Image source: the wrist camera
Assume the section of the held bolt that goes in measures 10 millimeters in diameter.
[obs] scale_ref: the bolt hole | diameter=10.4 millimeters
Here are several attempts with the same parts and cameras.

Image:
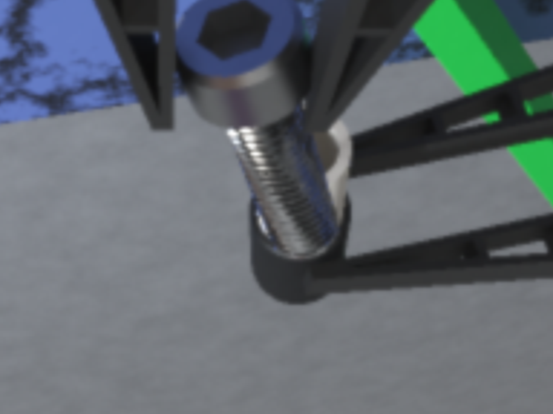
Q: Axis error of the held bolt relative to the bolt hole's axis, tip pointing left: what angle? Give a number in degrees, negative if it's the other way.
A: -13
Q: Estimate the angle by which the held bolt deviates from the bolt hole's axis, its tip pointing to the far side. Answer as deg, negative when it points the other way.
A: -11
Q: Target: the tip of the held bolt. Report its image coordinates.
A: [304, 230]
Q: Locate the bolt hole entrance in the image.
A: [303, 147]
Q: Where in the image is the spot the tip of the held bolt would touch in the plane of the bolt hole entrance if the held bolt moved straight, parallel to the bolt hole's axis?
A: [303, 239]

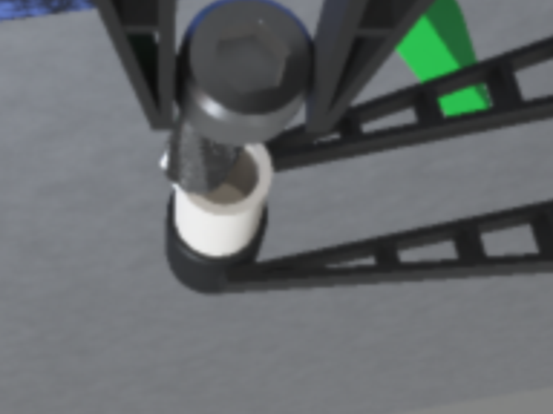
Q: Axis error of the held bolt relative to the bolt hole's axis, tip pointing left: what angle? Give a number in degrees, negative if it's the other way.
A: +7
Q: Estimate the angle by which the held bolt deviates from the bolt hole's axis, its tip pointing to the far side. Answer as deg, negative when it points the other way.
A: 0
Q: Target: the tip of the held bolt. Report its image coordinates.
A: [194, 162]
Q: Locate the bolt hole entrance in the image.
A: [224, 170]
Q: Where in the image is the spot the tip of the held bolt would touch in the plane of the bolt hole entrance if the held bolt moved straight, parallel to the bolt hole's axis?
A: [194, 169]

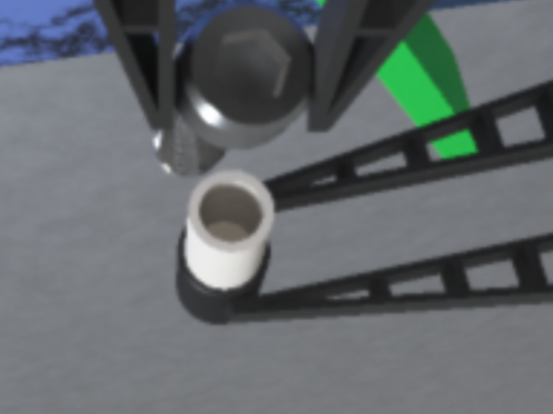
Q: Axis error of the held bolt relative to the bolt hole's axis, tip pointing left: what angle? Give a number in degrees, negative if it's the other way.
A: +9
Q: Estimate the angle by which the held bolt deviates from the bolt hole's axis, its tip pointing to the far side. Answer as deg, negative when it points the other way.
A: +7
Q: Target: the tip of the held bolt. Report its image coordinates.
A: [187, 144]
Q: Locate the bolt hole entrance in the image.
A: [231, 211]
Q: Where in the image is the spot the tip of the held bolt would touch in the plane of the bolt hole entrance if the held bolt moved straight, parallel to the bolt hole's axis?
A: [184, 195]

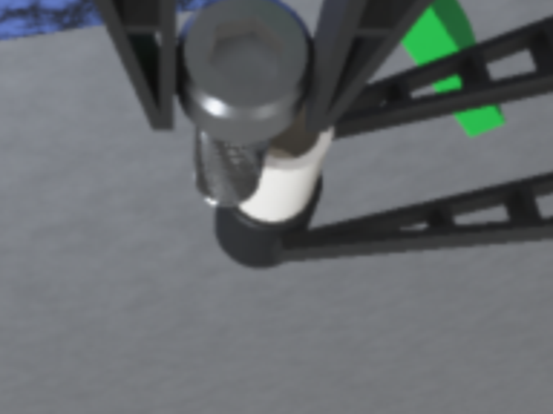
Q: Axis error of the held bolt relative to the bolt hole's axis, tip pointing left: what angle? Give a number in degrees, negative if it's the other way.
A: 0
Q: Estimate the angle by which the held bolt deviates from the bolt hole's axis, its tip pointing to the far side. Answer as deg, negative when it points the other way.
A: 0
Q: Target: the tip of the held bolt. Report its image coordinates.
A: [227, 175]
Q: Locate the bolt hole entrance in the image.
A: [285, 125]
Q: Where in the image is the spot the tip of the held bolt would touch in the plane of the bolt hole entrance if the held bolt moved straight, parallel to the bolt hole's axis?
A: [226, 175]
